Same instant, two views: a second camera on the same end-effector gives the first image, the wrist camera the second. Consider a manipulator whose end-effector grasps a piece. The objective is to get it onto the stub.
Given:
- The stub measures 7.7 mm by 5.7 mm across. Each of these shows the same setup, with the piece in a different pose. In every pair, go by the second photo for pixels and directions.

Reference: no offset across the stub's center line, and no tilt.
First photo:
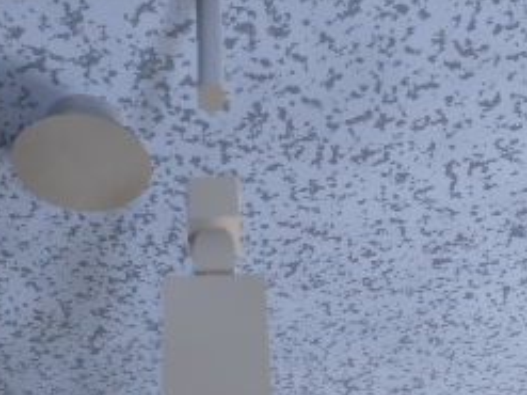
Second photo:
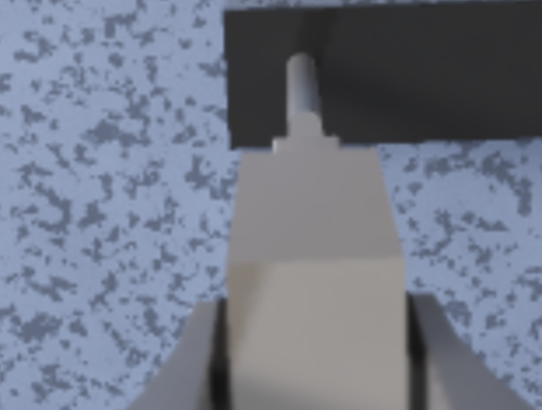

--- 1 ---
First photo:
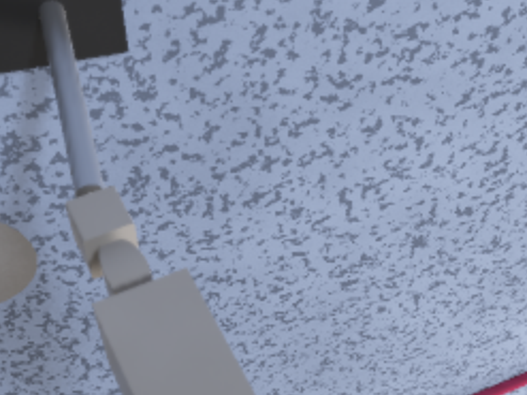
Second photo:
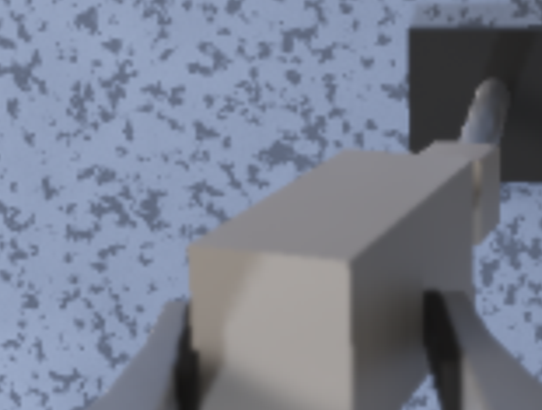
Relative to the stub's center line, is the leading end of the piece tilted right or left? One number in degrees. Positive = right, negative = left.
11
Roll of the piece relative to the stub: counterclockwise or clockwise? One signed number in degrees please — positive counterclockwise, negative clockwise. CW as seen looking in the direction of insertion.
0
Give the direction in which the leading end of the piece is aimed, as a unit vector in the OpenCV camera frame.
[0.39, -0.21, 0.90]
